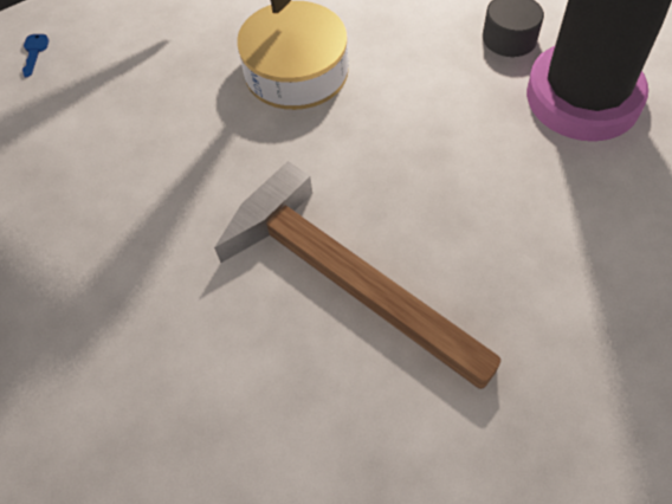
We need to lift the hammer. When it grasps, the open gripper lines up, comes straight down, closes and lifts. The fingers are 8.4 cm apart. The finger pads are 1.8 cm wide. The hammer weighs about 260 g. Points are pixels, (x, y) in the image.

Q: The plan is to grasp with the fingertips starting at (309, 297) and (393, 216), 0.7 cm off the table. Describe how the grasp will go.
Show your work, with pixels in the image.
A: Way in: clear.
The fingers overlap it by 0.9 cm from their tips.
Width at the pads: 2.2 cm
Once gripped, the pads press on it head-on.
Weight: about 260 g
Center of mass: (281, 217), 5.6 cm horizontally from the middle of where it's gripped
The pads can hold that.
Answer: It's held firmly, and lifts cleanly.
